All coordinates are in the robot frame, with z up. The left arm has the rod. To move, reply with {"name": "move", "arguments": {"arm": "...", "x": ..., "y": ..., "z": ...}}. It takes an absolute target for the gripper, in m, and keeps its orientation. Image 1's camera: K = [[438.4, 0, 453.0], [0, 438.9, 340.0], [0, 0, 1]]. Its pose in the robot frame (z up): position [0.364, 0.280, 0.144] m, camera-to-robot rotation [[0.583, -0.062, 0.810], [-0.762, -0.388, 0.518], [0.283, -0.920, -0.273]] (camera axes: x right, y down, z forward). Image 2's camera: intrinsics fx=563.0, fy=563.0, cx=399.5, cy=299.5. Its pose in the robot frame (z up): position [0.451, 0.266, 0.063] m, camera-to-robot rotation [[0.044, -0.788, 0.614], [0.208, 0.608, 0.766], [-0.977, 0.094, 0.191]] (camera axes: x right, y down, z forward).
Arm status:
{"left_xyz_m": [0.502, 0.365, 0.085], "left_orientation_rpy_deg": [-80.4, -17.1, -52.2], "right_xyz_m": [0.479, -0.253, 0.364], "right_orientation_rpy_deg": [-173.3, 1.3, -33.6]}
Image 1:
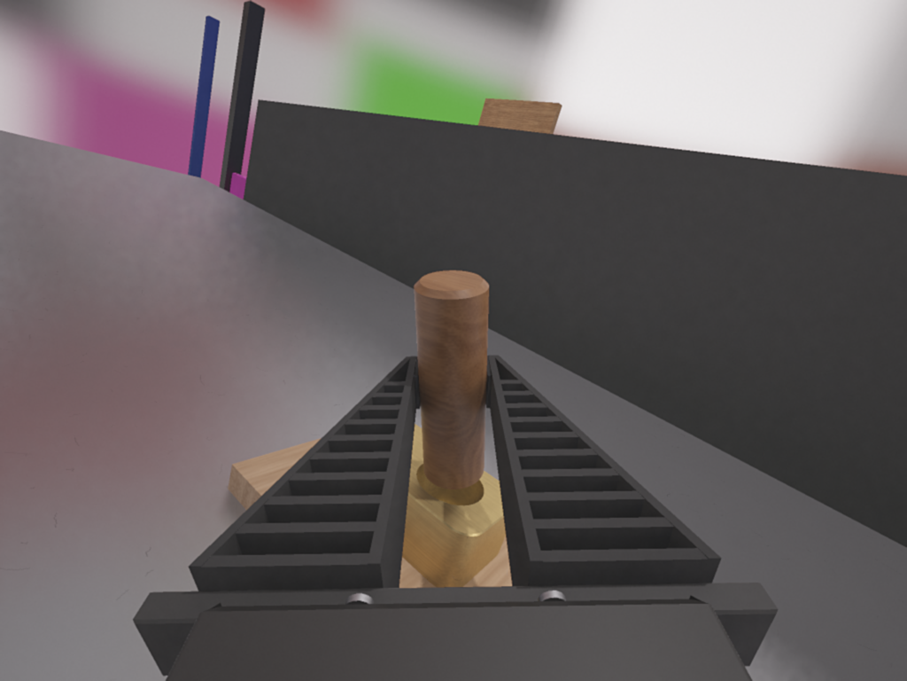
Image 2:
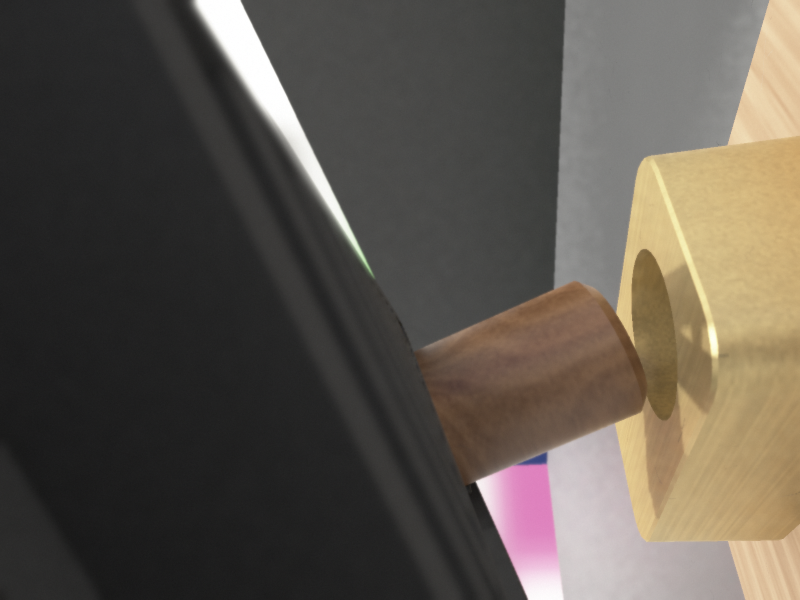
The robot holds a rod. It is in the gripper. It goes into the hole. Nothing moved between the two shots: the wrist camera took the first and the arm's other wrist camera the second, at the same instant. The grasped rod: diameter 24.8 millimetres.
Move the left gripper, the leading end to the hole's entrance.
{"name": "move", "arguments": {"arm": "left", "x": 0.503, "y": 0.366, "z": 0.079}}
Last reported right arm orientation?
[-173.3, 1.3, -33.6]
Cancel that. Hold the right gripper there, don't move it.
{"name": "move", "arguments": {"arm": "right", "x": 0.479, "y": -0.253, "z": 0.364}}
